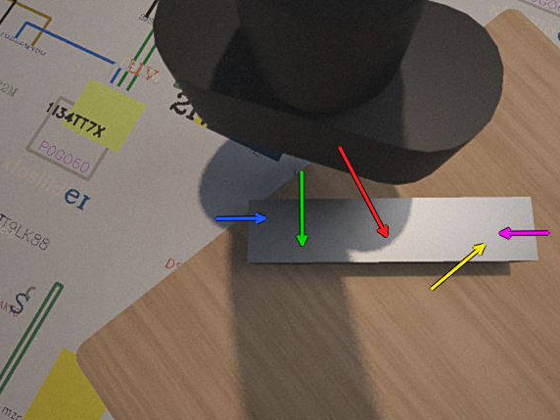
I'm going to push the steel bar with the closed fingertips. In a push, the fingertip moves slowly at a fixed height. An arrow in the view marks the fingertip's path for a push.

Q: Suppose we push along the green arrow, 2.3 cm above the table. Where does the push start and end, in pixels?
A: From [301, 172] to [302, 244]

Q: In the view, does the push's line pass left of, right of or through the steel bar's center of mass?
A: Left of it

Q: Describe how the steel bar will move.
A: It slides, and turns counterclockwise by about 20° (seen from above).
